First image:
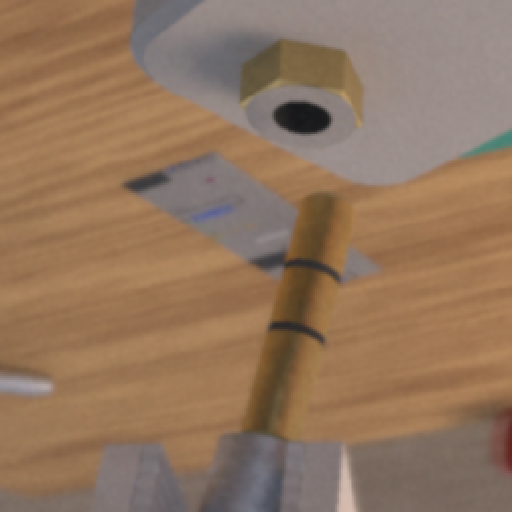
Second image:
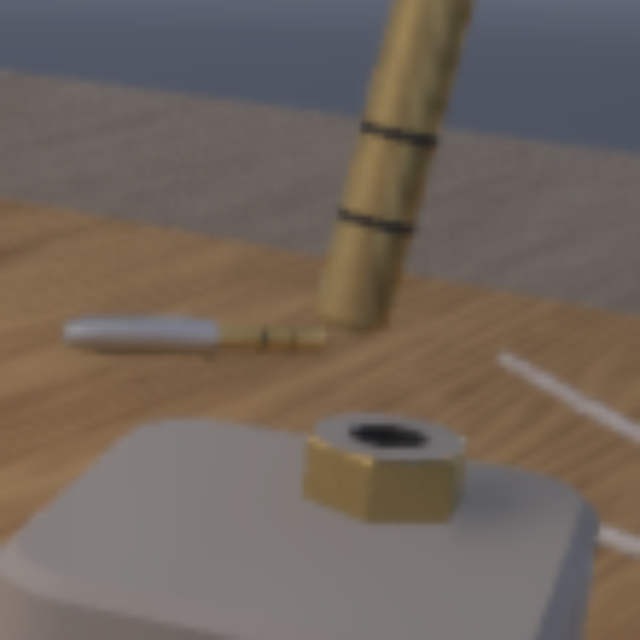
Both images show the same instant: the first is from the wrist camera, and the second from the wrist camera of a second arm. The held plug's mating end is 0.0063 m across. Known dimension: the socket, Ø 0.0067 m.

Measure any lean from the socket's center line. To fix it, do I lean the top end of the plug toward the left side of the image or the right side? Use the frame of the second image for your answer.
Left side
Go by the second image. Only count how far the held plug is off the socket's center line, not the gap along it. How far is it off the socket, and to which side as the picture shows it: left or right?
4.1 mm to the left
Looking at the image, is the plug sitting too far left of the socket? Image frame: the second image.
Yes
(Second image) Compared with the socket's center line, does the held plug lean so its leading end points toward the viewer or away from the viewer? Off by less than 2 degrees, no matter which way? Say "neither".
Toward
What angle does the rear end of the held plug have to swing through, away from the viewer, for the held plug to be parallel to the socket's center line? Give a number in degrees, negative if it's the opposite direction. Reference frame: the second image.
-7
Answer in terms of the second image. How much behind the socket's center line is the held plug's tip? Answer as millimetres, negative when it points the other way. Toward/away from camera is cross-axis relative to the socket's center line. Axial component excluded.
0.1
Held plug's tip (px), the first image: [330, 201]
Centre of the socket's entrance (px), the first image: [302, 117]
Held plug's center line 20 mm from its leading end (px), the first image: [289, 363]
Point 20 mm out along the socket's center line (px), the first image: [294, 277]
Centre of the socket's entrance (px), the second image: [388, 436]
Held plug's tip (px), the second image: [348, 328]
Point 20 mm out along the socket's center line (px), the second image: [411, 209]
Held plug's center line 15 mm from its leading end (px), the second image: [393, 156]
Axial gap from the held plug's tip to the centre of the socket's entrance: 9.3 mm
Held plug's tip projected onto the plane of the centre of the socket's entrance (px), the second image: [338, 431]
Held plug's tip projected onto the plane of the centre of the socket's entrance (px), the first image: [332, 130]
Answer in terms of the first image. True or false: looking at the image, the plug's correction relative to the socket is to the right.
False
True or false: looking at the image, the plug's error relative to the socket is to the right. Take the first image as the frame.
True
